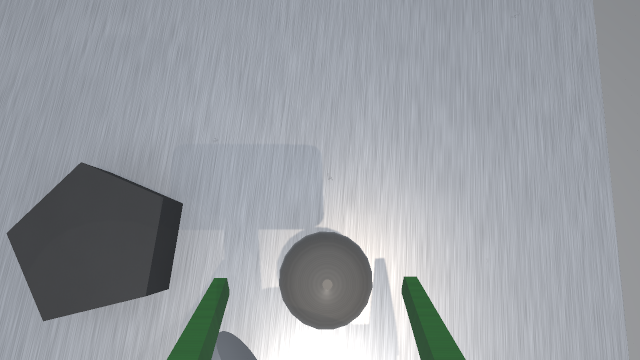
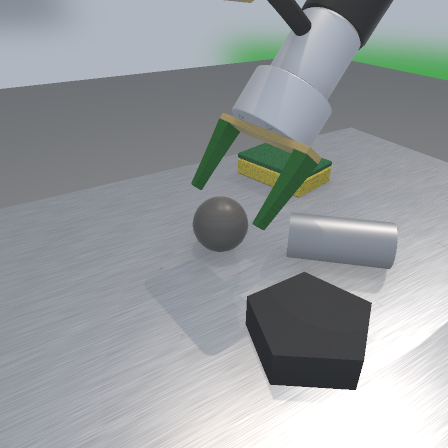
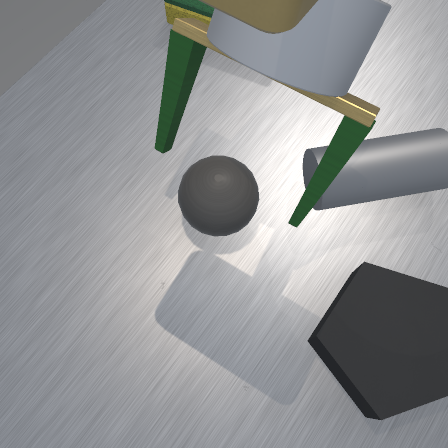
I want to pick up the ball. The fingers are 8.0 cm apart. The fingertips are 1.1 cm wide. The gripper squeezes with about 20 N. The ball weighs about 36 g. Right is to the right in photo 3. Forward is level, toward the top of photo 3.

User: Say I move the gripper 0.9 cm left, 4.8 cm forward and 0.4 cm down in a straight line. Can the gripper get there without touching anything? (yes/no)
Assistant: yes
